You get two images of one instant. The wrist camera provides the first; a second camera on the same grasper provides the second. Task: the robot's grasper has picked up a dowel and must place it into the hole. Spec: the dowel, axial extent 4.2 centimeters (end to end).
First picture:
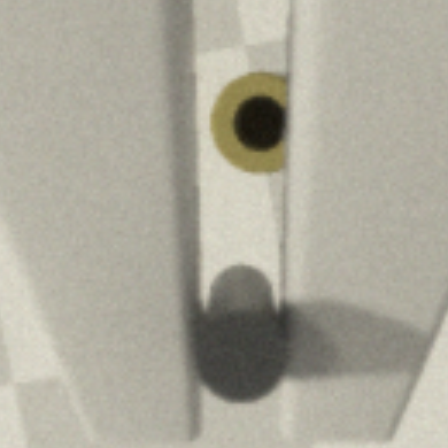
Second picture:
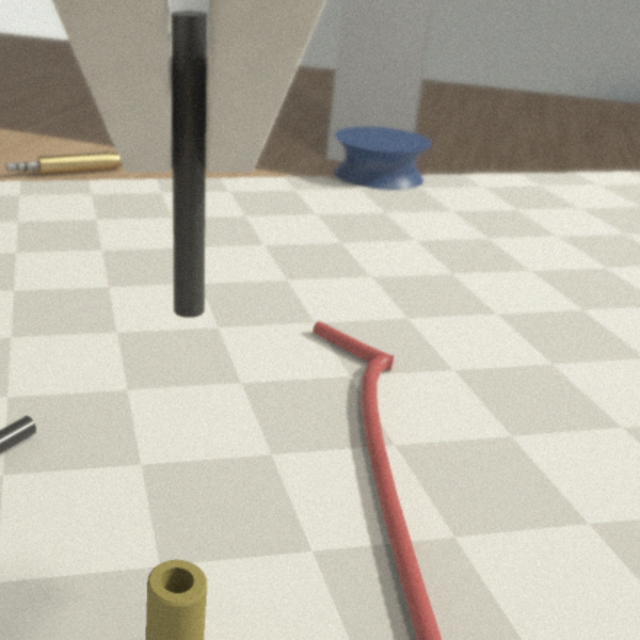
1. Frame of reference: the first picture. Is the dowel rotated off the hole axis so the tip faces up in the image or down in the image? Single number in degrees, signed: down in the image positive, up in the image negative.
2

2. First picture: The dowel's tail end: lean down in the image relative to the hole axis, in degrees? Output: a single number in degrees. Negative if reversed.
-2
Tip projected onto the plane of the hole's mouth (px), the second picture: [179, 524]
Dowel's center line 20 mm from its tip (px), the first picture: [241, 320]
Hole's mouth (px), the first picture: [260, 123]
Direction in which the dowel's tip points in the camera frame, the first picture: [0.00, -0.18, 0.98]
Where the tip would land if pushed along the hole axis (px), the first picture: [259, 254]
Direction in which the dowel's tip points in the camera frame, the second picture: [0.00, 0.93, 0.37]

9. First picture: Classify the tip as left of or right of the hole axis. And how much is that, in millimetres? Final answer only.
0.1 mm left
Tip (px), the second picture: [189, 310]
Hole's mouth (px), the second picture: [177, 580]
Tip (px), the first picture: [241, 297]
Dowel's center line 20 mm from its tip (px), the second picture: [189, 178]
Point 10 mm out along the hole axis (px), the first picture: [256, 124]

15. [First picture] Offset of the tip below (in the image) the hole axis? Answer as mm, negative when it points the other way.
11.3

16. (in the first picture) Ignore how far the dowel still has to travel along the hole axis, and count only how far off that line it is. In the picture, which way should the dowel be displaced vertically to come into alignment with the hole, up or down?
Up
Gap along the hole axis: 38.2 mm
